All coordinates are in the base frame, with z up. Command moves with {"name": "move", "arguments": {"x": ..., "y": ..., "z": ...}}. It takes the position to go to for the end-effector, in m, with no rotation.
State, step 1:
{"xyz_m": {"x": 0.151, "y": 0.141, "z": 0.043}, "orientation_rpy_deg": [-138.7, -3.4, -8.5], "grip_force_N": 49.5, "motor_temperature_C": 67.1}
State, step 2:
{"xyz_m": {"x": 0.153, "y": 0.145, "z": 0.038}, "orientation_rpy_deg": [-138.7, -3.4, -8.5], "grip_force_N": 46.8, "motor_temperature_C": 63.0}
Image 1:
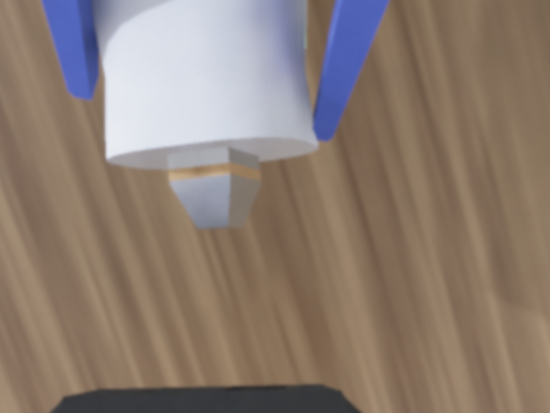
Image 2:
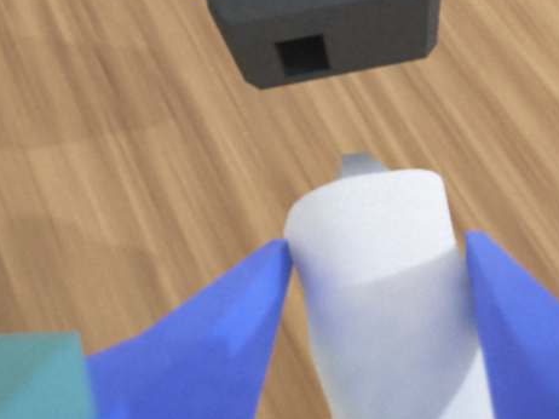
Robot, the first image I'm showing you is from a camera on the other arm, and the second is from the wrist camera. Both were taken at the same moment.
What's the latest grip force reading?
46.8 N
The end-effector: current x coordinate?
0.153
